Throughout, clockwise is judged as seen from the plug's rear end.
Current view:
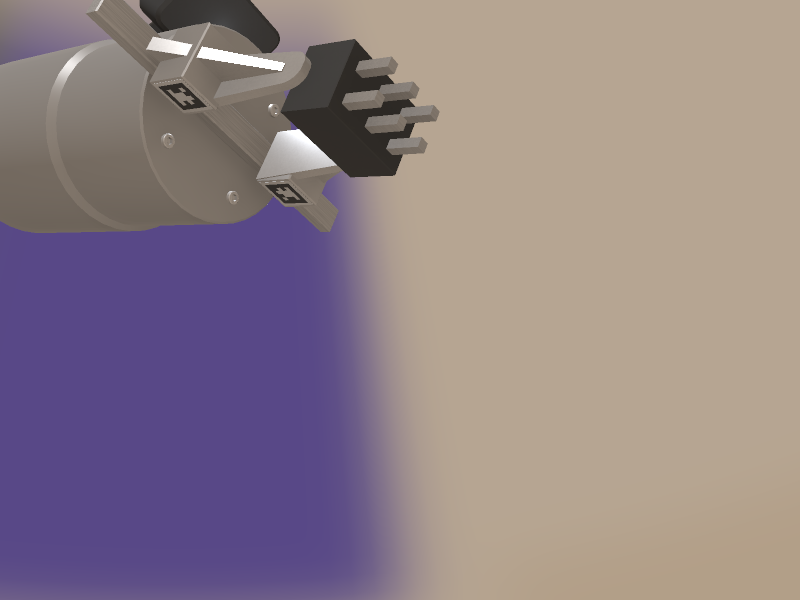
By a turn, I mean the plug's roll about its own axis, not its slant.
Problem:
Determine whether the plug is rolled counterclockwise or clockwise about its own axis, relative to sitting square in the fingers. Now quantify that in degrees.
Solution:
3° clockwise
